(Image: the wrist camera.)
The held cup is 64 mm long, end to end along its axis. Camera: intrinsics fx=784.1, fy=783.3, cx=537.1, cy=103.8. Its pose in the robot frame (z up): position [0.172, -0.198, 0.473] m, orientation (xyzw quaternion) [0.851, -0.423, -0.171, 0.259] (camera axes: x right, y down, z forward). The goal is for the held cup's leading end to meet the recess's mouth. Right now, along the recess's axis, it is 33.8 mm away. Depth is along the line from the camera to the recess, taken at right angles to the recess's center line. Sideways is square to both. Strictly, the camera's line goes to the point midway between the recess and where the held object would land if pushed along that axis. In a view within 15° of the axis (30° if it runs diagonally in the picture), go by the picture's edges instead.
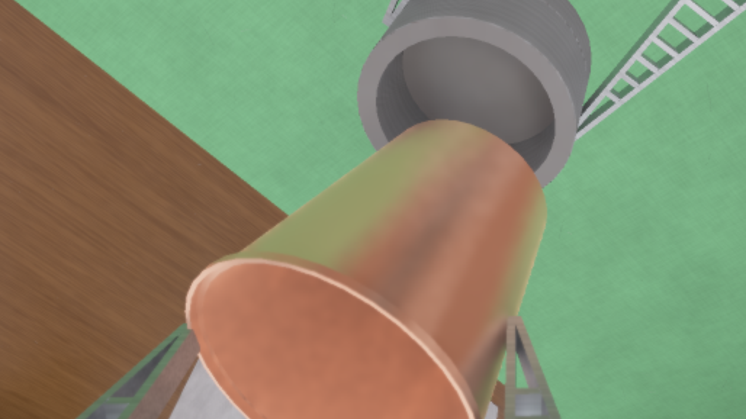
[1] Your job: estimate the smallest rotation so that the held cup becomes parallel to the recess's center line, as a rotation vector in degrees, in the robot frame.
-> [9, 7, -1]

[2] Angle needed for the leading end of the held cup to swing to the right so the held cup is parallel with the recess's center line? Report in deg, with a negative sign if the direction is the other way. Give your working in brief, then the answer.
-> Leading end at [465, 193]
50 mm back along its center line: [364, 334]
If it were straight, that would be at [406, 342]
The difference has a component of 42.2 px to the left
At about 4.78 px/mm, that's 42.2 / 4.78 = 8.8 mm
Its rear end leans asin(8.8 / 50) = 10° that way, so its leading end points to the right
Answer: -10

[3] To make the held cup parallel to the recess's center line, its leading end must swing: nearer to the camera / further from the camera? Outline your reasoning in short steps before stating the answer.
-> If it were straight, the held cup would be seen about 41° from end-on
It's seen about 47° from end-on
Its rear end leans 47 - 41 = 6° further from the camera, so its leading end points nearer to the camera
Answer: further

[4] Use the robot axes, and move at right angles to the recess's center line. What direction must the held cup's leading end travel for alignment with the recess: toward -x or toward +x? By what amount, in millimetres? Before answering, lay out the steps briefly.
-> Move to the right ≈ -8.5 mm, along [0.26, -0.96, 0.11]
Move further from the camera ≈ 2.8 mm, along [-0.97, -0.26, 0.02]
x: -8.5 × 0.26 + 2.8 × -0.97 = -4.9 mm
Answer: 4.9 mm -x

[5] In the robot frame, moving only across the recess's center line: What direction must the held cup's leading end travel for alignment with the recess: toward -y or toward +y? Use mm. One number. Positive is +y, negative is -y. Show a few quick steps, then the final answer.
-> Move to the right ≈ -8.5 mm, along [0.26, -0.96, 0.11]
Move further from the camera ≈ 2.8 mm, along [-0.97, -0.26, 0.02]
y: -8.5 × -0.96 + 2.8 × -0.26 = 7.4 mm
Answer: 7.4

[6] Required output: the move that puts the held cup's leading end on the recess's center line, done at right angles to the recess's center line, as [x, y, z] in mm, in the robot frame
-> [-4.8, 7.4, -0.9]

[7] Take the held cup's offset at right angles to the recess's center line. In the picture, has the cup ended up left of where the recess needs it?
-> No

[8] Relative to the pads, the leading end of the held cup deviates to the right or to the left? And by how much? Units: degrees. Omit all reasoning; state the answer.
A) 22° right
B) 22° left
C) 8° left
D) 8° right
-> A
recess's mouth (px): [464, 118]
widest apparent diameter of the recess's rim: 184 px
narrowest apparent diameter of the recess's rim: 147 px
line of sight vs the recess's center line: 36°
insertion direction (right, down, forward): [0.17, -0.53, 0.83]
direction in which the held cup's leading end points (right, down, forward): [0.36, -0.51, 0.78]
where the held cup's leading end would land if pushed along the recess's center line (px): [493, 122]
